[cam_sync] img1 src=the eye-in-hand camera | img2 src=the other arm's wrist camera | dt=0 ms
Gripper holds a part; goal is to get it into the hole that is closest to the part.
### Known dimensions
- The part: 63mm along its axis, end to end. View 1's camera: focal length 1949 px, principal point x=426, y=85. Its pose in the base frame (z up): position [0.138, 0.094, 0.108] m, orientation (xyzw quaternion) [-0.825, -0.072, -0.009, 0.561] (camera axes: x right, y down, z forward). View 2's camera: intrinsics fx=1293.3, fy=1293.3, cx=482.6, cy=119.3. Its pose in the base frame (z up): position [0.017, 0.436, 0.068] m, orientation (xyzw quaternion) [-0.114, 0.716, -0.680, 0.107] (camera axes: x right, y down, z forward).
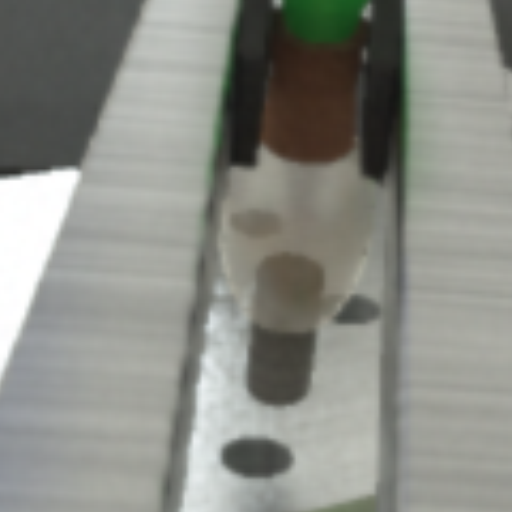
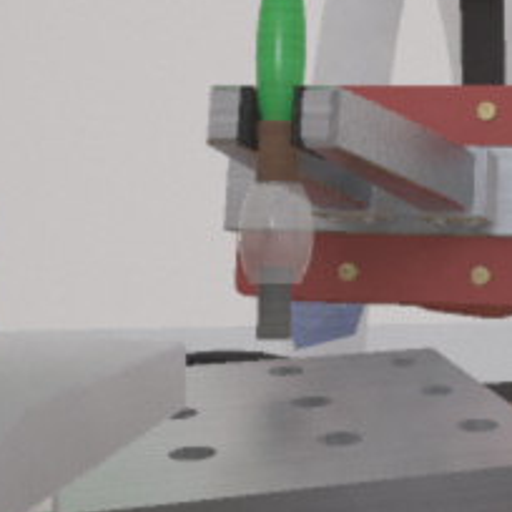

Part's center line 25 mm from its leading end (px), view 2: x=277, y=192
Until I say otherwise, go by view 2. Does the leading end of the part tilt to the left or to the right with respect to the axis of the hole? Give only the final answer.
Left
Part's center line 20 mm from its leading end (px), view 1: x=299, y=201
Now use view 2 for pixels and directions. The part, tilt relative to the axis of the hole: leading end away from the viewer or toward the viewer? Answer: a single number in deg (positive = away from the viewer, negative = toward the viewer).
-10.9
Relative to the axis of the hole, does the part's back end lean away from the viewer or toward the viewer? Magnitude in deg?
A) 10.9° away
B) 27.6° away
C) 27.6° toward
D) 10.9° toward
A
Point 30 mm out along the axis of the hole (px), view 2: x=284, y=196
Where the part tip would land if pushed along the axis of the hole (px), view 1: x=272, y=443
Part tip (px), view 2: x=273, y=339
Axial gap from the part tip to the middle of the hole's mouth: 6 mm
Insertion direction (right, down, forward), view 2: [0.00, 1.00, 0.05]
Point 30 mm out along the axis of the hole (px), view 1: x=279, y=142
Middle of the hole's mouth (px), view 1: x=256, y=457
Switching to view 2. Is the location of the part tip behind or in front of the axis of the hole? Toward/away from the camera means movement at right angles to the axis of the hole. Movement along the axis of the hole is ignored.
In front
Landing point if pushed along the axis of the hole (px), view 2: x=273, y=374
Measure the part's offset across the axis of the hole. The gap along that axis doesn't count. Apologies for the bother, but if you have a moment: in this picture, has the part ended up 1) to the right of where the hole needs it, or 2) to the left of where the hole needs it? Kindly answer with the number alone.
2
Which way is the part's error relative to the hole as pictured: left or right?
Left
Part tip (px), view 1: x=277, y=385
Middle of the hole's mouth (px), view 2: x=285, y=371
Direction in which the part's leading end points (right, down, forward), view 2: [0.00, 0.99, -0.14]
